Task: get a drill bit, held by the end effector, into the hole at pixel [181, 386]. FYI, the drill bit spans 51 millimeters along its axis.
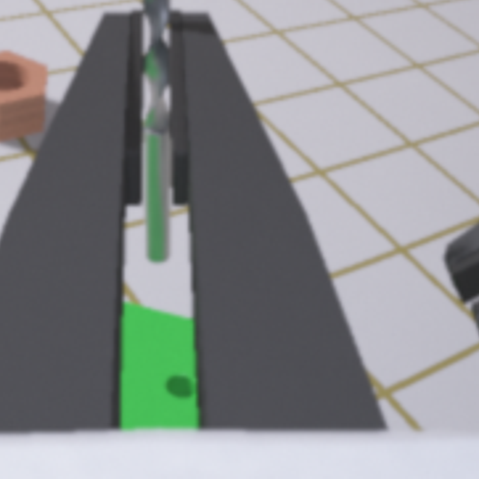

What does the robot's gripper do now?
Tilt the drill bit's top 7.0 degrees right, pivoting on its leading end. Shift the drill bit 6.5 mm right and 18.0 mm toward the camera. Then slide it straight in.
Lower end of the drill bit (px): (157, 257)
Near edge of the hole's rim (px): (179, 397)
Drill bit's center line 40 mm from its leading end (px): (156, 11)
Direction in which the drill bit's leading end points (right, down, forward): [-0.01, 0.89, 0.46]
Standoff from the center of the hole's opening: 6.7 mm
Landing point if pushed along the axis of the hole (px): (152, 289)
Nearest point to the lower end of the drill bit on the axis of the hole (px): (188, 354)
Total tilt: 7.0 degrees
